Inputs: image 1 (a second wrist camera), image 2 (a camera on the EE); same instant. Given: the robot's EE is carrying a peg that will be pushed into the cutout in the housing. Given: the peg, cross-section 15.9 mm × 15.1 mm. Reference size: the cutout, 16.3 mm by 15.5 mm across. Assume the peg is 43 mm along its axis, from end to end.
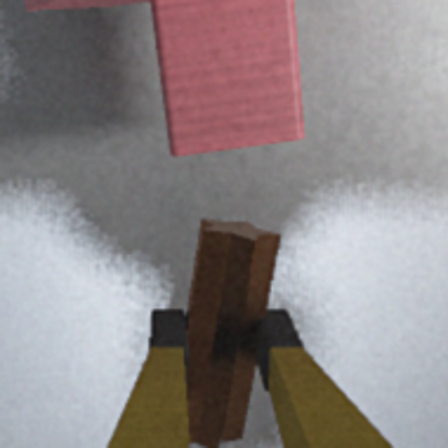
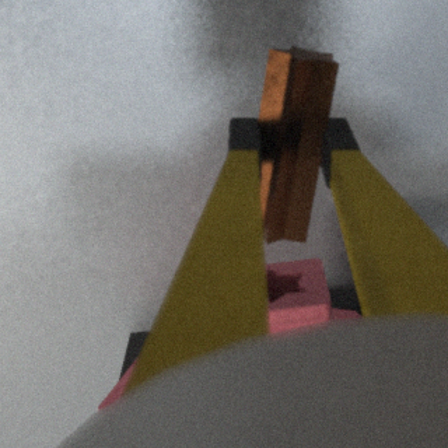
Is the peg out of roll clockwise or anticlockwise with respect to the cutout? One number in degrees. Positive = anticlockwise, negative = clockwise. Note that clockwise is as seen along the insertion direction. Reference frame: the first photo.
0.0
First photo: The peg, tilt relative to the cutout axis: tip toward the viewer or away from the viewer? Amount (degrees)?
toward, 0.1 degrees
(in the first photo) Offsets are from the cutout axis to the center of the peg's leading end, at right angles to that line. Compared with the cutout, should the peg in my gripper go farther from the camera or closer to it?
It should go farther from the camera.
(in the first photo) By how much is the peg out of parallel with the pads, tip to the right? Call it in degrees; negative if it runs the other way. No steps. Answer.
8.0
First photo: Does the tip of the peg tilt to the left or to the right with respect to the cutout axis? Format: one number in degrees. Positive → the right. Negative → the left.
15.7
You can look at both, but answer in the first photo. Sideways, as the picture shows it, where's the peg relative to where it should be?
Too far left
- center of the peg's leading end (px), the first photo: (237, 228)
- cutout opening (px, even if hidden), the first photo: (233, 141)
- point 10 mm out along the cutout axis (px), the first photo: (238, 195)
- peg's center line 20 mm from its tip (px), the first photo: (220, 327)
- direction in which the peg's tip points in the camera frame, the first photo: [0.14, -0.93, -0.34]
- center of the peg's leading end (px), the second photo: (276, 230)
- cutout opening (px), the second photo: (279, 284)
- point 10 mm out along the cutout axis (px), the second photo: (274, 249)
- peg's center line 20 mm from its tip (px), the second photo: (289, 153)
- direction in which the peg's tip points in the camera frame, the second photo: [-0.14, 0.94, 0.32]
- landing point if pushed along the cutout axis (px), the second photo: (283, 287)
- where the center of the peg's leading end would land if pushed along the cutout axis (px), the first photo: (228, 142)
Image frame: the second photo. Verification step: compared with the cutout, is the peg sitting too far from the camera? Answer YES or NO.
NO
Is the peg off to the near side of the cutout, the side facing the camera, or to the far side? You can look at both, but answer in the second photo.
near
